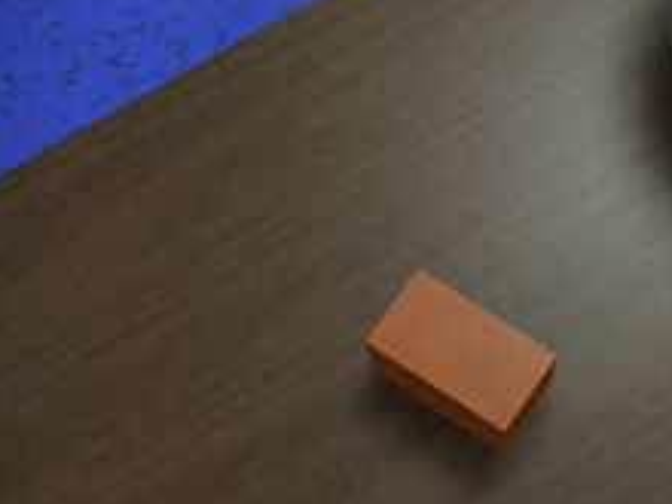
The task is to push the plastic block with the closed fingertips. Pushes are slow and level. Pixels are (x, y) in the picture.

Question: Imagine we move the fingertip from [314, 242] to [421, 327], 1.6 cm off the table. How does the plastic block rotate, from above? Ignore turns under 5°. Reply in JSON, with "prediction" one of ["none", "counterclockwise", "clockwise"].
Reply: {"prediction": "none"}
